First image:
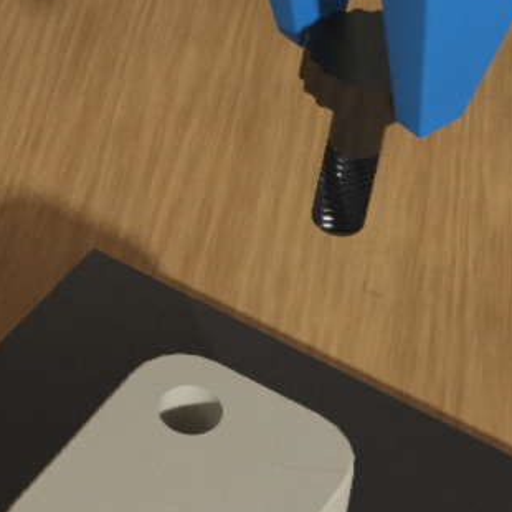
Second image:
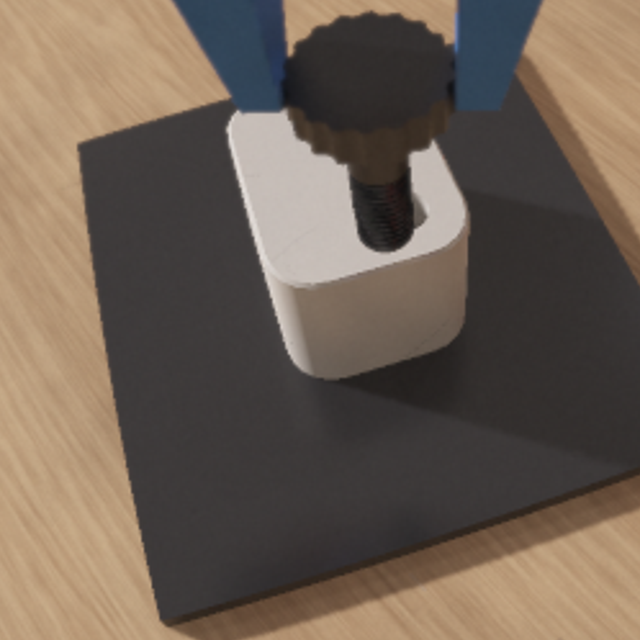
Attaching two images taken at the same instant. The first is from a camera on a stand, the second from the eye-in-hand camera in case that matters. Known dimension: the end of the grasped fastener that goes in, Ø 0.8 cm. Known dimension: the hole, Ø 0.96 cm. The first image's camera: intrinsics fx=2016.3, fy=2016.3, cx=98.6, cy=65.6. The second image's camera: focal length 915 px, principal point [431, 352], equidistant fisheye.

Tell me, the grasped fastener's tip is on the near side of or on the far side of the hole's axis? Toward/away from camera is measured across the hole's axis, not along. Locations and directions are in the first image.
far side

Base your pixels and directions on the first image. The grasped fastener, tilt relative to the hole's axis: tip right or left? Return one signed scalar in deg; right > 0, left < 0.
-3.0

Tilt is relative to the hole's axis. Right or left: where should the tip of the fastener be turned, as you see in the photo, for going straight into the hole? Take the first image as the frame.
right

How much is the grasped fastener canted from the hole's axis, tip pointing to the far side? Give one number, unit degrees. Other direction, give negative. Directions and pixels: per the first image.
-1.8

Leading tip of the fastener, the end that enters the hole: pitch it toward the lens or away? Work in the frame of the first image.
Away

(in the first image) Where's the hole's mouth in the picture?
[190, 410]

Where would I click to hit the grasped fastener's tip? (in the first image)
[337, 219]

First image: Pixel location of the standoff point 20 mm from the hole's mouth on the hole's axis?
[199, 314]

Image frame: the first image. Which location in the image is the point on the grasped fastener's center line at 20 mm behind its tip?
[361, 112]

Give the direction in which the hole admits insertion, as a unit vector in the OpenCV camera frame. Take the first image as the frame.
[-0.04, 0.78, 0.63]

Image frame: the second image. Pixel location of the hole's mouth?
[401, 210]

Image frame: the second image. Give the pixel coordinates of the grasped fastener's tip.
[386, 230]

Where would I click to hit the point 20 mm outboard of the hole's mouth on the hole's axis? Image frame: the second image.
[397, 130]

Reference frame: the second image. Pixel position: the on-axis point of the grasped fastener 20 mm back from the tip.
[375, 133]

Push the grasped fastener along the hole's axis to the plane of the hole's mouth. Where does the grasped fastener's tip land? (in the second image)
[393, 330]

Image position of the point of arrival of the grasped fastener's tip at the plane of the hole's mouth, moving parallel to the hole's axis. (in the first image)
[318, 342]
